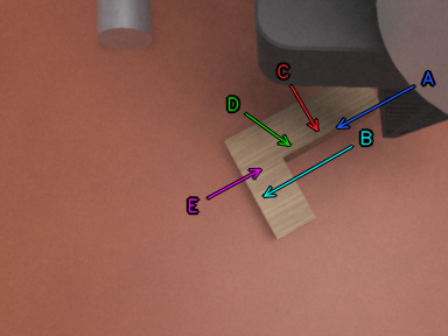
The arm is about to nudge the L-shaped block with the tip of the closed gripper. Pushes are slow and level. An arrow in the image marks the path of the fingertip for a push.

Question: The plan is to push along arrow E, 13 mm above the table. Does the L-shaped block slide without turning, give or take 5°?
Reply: Yes.
